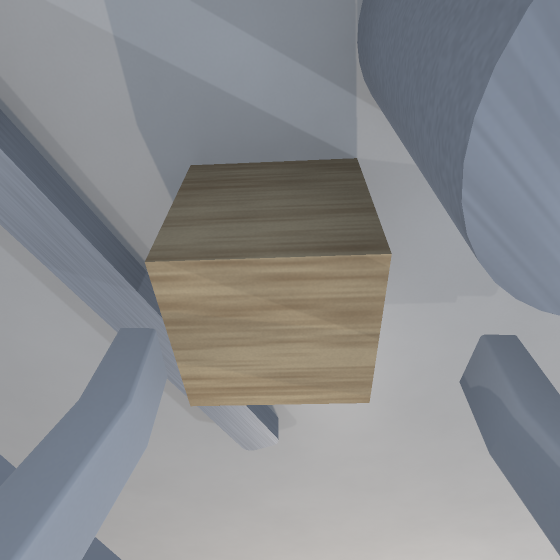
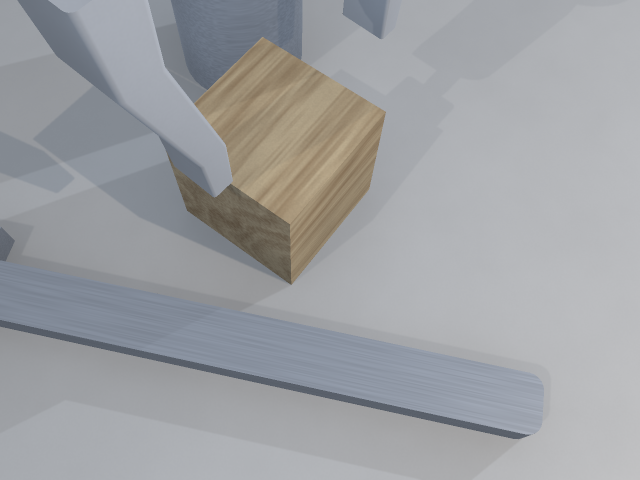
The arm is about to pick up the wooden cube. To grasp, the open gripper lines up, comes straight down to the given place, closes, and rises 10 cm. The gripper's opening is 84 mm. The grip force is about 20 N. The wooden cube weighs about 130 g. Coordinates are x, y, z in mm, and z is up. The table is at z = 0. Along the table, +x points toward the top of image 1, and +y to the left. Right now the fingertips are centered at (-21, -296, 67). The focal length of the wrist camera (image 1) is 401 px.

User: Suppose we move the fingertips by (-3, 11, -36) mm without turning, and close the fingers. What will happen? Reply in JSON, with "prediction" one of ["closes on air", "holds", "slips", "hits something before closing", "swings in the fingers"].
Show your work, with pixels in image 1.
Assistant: Open fingertips: (158, 281) and (398, 285)
Their height above the table: 31 mm
Way in: clear.
The fingers overlap it by 29 mm from their tips.
Width at the pads: 60 mm
Once gripped, the pads press on it head-on.
Weight: about 130 g
Center of mass: (276, 278), 2 mm horizontally from the middle of where it's gripped
The pads can hold that.
Answer: {"prediction": "holds"}
